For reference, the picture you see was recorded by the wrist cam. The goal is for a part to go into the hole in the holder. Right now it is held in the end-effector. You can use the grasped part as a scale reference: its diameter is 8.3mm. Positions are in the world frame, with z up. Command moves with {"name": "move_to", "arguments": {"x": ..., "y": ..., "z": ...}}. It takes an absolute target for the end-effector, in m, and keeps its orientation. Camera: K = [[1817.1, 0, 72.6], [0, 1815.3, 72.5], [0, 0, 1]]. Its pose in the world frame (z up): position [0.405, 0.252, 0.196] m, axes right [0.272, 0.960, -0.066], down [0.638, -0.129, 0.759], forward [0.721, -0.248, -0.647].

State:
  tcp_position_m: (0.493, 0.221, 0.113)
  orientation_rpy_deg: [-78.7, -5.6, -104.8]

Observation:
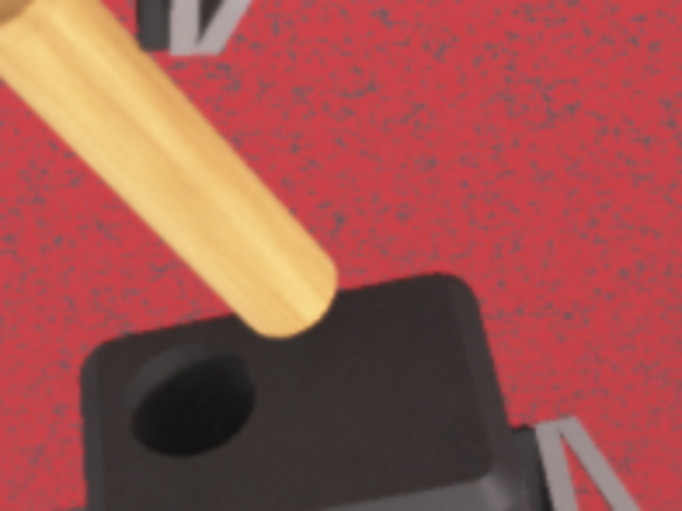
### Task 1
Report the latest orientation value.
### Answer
[-78.7, -5.6, -104.8]
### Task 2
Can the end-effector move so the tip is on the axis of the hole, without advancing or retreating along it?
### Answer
{"name": "move_to", "arguments": {"x": 0.492, "y": 0.212, "z": 0.119}}
